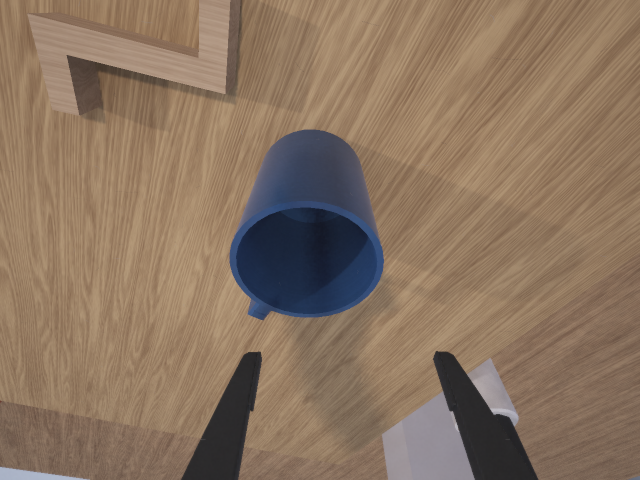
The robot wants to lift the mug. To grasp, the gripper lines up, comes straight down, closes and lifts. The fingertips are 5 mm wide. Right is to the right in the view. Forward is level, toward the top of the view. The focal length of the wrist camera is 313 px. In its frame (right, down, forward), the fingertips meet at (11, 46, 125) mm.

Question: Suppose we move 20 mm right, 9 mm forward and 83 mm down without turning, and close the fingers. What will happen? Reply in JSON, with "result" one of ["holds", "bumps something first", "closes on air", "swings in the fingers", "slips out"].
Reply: {"result": "holds"}

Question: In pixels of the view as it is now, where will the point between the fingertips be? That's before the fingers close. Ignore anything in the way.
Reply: (373, 222)

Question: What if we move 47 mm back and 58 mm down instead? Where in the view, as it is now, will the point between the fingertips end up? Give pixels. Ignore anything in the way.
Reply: (337, 316)

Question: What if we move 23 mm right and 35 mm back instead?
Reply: (392, 398)
